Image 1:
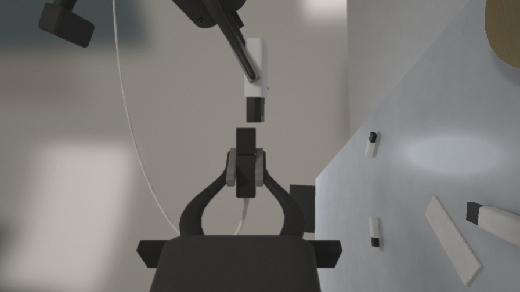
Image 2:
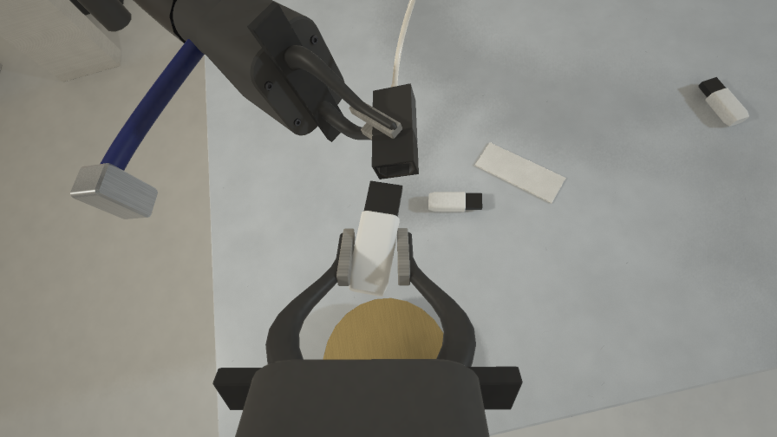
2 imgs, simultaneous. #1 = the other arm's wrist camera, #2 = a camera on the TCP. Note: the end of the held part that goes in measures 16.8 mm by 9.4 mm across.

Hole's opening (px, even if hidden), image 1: x=246, y=129
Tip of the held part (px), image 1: x=256, y=121
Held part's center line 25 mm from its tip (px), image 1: x=256, y=86
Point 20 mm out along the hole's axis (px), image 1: x=246, y=102
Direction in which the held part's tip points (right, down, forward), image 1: [-0.01, 0.99, 0.15]
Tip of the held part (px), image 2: x=386, y=186
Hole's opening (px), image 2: x=395, y=170
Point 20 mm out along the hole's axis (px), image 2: x=396, y=206
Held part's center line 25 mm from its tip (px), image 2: x=377, y=231
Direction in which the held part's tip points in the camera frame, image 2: [0.17, -0.93, 0.34]
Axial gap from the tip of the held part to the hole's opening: 0.47 cm
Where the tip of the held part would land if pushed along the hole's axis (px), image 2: x=386, y=178
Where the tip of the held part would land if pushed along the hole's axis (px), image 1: x=256, y=128

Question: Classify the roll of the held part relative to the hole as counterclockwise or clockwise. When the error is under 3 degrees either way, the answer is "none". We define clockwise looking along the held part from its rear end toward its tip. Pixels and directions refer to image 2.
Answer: Clockwise

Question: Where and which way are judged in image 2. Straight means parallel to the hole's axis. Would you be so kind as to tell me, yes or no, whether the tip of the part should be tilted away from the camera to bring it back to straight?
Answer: Yes

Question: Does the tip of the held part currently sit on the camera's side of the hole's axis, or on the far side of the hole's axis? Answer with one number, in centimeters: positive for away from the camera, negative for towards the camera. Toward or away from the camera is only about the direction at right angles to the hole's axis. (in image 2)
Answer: 0.85

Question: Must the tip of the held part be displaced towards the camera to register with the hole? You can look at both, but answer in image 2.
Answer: Yes

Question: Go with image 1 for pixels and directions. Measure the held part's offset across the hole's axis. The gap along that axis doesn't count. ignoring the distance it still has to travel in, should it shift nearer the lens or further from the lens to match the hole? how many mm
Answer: further from the lens, 6.9 mm

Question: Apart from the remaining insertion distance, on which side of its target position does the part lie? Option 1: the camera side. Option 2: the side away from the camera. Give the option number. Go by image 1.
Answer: 1
